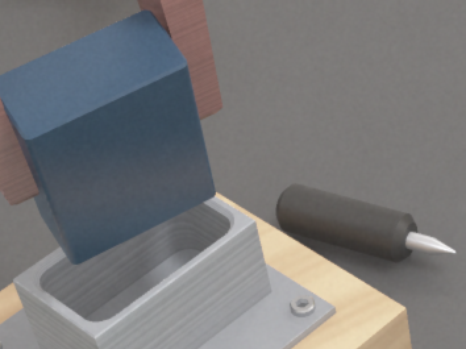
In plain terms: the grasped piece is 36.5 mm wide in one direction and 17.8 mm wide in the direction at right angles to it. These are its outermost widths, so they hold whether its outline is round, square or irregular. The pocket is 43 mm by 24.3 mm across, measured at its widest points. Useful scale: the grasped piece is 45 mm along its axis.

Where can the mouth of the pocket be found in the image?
(134,248)
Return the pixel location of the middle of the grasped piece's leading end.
(128,204)
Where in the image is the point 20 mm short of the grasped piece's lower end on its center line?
(112,149)
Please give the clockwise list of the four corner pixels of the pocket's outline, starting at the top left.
(29,277), (170,179), (238,221), (96,324)
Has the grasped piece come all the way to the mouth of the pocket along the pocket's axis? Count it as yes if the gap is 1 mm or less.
No
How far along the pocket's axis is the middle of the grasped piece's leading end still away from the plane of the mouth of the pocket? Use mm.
12 mm
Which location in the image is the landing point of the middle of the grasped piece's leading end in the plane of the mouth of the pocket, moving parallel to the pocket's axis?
(141,243)
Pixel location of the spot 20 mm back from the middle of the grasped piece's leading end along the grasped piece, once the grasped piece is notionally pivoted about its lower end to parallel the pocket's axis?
(107,134)
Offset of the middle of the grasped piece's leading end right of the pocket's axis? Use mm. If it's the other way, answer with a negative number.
+2
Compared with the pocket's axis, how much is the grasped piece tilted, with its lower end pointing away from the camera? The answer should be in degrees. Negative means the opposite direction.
+13.8
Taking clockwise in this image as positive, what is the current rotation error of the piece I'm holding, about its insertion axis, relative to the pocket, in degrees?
+15.5°
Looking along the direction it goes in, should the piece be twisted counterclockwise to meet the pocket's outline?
Yes.
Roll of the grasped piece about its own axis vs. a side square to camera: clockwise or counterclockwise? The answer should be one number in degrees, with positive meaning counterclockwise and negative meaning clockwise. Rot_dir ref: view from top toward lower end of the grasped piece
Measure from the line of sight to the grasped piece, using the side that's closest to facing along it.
+13.7
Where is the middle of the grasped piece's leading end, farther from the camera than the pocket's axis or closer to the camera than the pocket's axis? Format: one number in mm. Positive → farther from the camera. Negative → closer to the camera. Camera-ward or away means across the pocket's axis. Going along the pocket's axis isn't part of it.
+1
